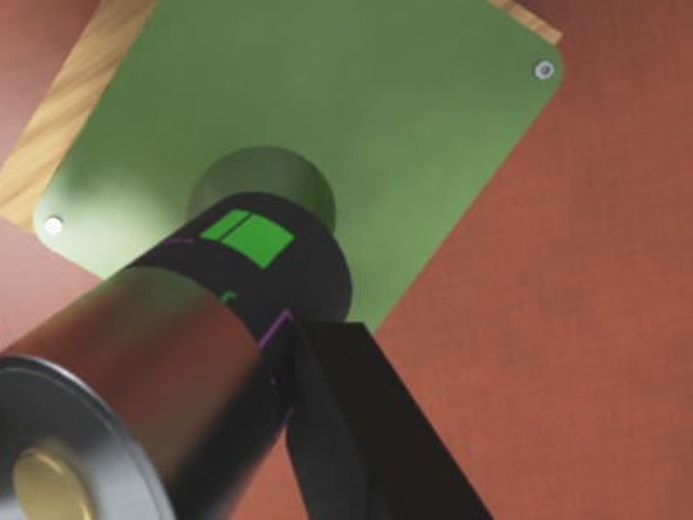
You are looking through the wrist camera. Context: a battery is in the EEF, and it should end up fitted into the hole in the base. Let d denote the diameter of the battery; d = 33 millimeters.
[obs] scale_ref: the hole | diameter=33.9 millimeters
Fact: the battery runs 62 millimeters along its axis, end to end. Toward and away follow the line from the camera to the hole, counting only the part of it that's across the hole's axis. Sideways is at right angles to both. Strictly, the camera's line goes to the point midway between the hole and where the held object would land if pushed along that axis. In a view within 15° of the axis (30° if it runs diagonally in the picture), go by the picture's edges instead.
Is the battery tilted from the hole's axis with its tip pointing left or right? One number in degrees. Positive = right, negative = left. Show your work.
Tip at (267, 271)
50 mm back along its center line: (115, 433)
If it were straight, that would be at (361, 476)
The difference has a component of 212.4 px left
At about 8.24 px/mm, that's 212.4 / 8.24 = 25.8 mm
Its back end leans asin(25.8 / 50) = 31° that way, so its tip points right
Final answer: 31
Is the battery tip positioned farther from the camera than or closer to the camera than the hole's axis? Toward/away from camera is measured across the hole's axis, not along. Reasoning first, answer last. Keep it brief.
Tip at (267, 271), hole at (261, 219)
Gap along the axis ≈ 16.5 mm
Pushed straight in, it lands at (251, 237)
Its miss has a component of 12.9 px farther from the camera
Scale that way ≈ 4.2 px/mm
Offset = 12.9 / 4.2 = 3.1 mm
Final answer: Farther
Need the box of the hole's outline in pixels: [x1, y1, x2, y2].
[186, 146, 336, 288]
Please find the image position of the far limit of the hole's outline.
(292, 281)
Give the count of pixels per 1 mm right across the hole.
4.5
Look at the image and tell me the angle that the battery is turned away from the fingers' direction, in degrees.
34°
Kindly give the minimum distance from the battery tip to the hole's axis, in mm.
4.9 mm
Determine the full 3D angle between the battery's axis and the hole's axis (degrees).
34°
